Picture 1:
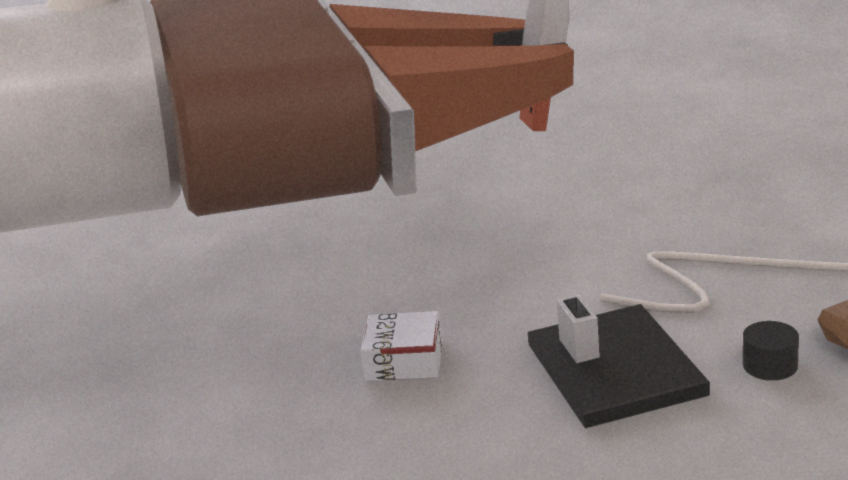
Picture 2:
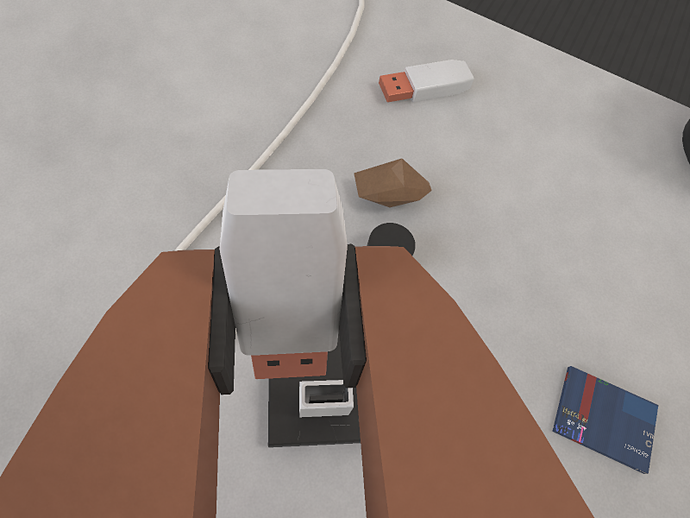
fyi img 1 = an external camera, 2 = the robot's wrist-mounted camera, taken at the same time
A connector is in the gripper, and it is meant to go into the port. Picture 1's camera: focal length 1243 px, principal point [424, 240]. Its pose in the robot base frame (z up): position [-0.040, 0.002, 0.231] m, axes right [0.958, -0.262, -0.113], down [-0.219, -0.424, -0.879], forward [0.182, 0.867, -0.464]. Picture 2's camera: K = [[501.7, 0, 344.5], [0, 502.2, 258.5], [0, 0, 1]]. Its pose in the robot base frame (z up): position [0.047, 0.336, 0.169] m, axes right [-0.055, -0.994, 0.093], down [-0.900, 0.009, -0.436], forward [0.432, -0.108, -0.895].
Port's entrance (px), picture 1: [576, 307]
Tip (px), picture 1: [532, 125]
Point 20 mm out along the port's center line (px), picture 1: [573, 253]
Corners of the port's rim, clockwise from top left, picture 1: [562, 300], [576, 296], [591, 315], [576, 319]
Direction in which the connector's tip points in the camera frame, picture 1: [-0.10, 0.91, 0.40]
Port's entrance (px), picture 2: [326, 393]
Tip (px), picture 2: [290, 365]
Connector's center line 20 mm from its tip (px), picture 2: [287, 300]
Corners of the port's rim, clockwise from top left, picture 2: [304, 385], [347, 384], [348, 402], [305, 403]
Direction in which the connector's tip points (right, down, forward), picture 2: [-0.06, 0.62, 0.78]
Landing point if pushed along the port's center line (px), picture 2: [291, 419]
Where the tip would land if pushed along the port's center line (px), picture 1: [546, 297]
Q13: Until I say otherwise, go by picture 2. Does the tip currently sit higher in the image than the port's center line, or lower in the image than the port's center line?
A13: Lower
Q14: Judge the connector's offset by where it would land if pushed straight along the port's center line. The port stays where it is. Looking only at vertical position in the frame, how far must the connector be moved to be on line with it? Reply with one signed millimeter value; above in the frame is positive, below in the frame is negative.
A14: +7 mm
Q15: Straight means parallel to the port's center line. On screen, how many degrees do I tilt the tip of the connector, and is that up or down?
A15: 13°, up
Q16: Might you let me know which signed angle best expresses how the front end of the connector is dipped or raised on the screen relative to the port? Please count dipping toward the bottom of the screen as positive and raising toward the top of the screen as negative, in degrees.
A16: +13°
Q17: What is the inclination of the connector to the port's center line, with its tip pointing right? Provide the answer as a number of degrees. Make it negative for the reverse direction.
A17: 2
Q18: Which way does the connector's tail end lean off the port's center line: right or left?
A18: Left
